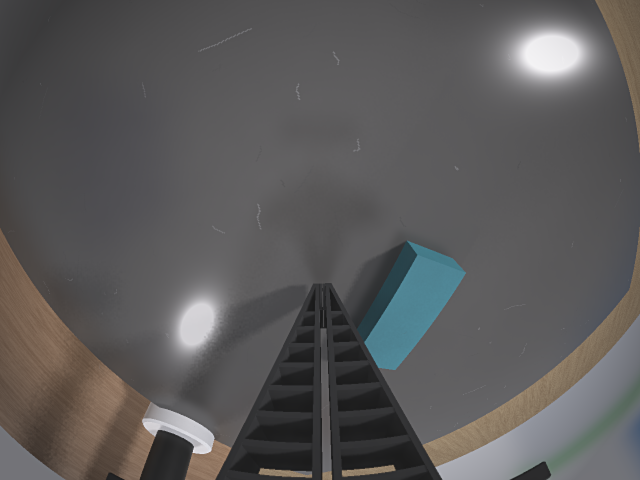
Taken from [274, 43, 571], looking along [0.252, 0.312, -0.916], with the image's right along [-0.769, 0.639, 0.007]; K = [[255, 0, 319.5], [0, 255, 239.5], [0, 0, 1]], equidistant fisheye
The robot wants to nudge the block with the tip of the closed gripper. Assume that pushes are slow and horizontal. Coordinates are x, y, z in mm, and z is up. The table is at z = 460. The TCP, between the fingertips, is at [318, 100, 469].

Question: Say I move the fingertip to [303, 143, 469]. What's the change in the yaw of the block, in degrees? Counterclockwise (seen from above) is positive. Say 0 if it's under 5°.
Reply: 25
